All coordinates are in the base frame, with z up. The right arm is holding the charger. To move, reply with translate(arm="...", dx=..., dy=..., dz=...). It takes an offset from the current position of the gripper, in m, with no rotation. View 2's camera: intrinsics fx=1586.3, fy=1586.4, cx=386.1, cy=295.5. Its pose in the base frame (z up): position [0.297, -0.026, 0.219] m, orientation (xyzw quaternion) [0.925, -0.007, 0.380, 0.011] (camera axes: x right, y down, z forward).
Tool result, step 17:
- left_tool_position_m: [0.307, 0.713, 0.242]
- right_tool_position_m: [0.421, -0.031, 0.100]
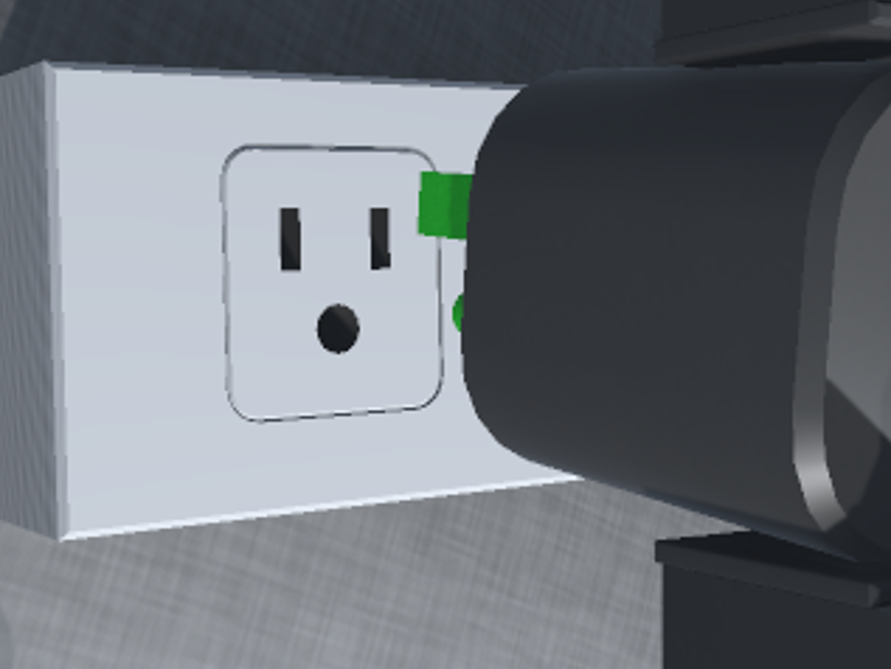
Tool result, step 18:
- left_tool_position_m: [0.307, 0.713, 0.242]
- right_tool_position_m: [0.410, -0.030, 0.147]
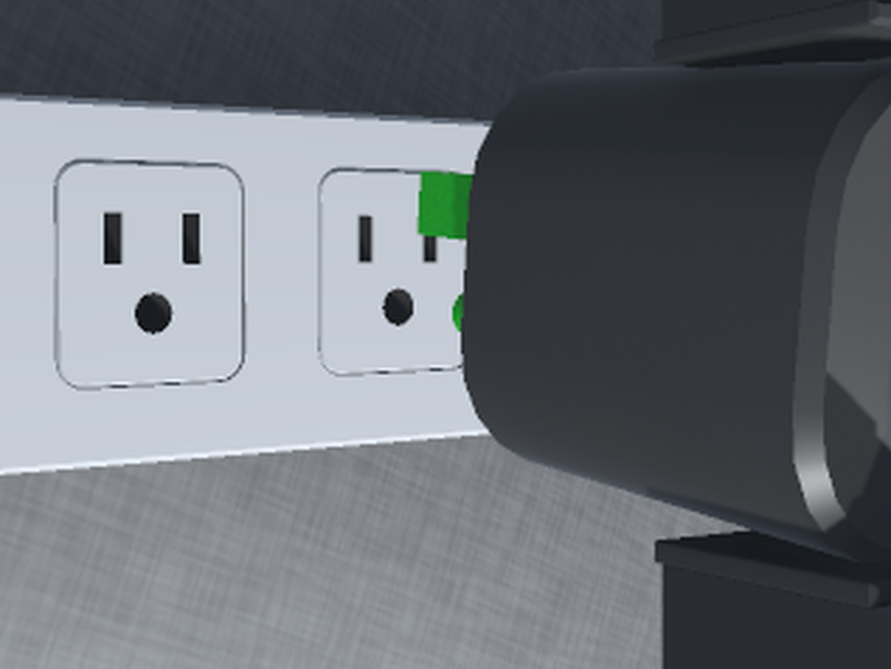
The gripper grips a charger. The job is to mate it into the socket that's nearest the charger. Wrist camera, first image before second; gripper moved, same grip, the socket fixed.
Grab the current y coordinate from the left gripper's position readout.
0.713
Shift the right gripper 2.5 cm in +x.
translate(arm="right", dx=0.025, dy=0.000, dz=0.000)
